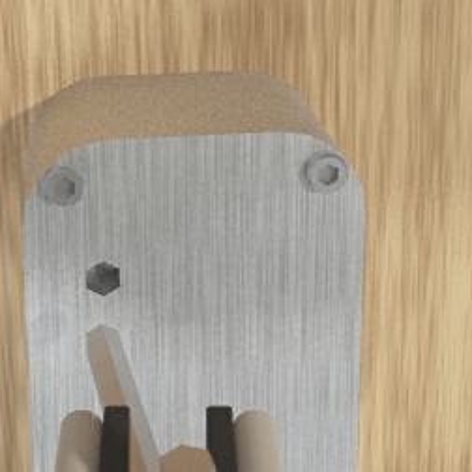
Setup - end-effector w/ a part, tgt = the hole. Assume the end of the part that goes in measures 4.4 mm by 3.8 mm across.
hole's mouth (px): (103, 278)
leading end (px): (101, 339)
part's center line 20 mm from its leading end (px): (134, 447)
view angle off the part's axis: 33°
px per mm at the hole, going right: 7.8
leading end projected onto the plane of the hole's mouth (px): (98, 295)

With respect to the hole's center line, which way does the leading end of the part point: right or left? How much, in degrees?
left, 7°

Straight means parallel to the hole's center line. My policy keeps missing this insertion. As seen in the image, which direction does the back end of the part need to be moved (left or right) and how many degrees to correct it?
Left, 7 degrees

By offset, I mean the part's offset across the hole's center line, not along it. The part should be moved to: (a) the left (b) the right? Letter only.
b

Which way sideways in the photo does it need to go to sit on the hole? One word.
right

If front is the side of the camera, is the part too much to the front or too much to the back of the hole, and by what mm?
Too much to the back, 2.3 mm.

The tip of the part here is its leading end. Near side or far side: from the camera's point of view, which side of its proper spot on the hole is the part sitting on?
Far side
